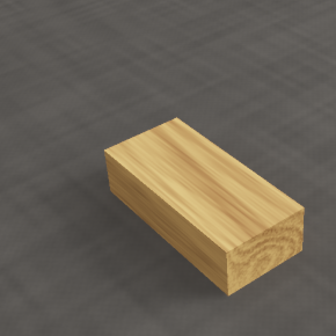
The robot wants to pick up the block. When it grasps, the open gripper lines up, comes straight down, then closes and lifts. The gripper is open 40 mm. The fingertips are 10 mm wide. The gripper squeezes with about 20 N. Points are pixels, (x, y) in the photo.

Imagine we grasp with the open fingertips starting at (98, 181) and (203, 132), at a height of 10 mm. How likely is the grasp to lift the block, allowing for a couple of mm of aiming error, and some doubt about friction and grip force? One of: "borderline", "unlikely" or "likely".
likely
